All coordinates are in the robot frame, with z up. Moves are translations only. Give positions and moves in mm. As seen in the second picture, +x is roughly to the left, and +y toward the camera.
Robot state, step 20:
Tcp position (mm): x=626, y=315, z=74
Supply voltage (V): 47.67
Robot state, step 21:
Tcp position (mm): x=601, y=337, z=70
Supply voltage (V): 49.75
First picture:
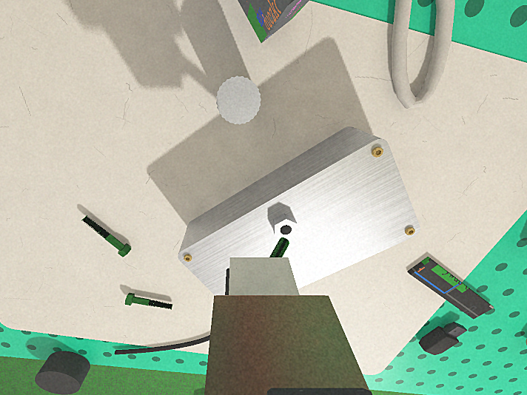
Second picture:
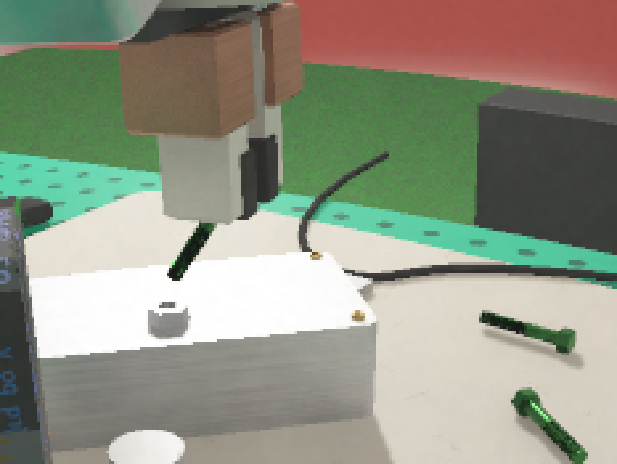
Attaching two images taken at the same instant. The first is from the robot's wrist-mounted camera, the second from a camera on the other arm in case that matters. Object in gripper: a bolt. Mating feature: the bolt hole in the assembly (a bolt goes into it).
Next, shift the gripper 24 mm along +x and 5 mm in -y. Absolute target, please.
x=625, y=332, z=70
